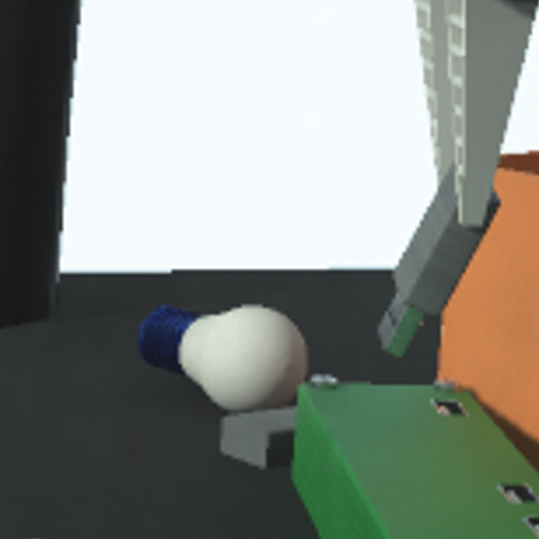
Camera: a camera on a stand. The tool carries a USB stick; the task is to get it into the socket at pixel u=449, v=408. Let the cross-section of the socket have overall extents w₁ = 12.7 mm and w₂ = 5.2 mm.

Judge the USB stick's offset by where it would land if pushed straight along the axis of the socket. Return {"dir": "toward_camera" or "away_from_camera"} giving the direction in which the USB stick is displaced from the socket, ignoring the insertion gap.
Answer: {"dir": "toward_camera"}
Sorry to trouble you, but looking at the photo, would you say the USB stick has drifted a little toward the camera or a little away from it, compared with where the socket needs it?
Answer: toward
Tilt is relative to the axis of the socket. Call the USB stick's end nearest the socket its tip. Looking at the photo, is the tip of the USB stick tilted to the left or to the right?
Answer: To the left.
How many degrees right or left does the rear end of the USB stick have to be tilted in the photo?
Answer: 23° left.
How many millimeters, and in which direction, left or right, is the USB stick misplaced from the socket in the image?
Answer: 14.4 mm, left
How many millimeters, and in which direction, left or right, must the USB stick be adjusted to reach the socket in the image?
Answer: 14.4 mm, right
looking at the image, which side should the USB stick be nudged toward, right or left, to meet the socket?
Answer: right
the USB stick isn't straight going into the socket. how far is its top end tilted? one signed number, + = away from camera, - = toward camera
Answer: -7°
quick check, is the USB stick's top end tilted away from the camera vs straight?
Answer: no
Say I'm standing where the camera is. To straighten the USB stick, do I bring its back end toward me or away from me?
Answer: Away
